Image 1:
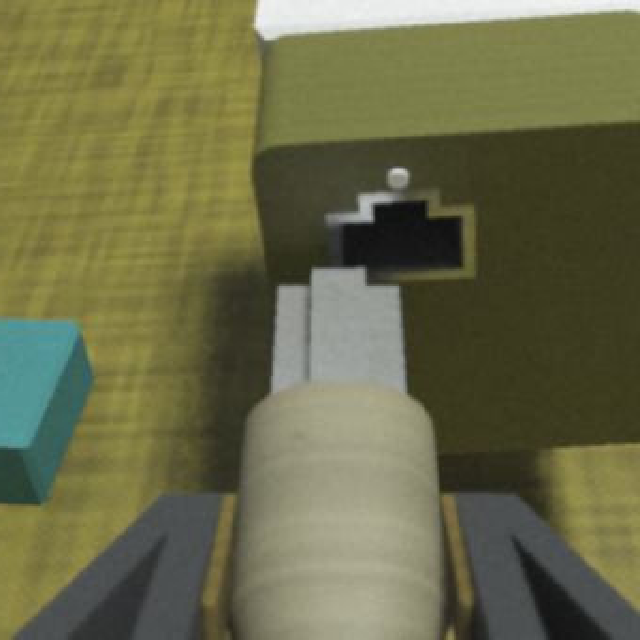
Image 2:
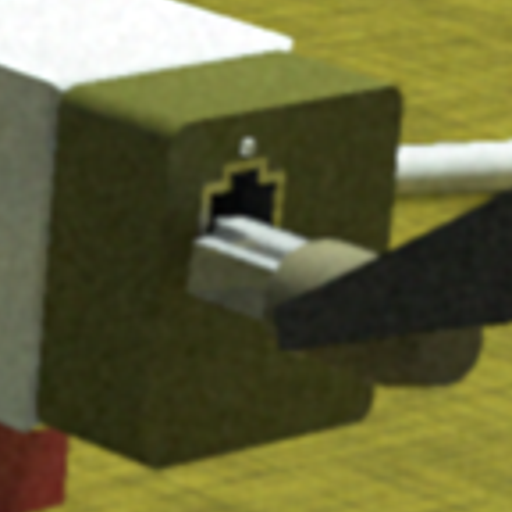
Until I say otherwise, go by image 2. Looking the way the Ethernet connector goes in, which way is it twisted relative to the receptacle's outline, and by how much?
Clockwise, 5°
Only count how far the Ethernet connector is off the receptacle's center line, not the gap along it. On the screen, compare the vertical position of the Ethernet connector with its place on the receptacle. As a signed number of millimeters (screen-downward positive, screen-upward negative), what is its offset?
+6 mm
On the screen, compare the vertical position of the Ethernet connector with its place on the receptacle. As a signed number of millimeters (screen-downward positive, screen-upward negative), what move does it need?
-6 mm
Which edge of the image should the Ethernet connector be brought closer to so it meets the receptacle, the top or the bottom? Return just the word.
top
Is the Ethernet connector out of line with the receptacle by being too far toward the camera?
Yes
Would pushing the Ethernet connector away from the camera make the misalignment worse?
No
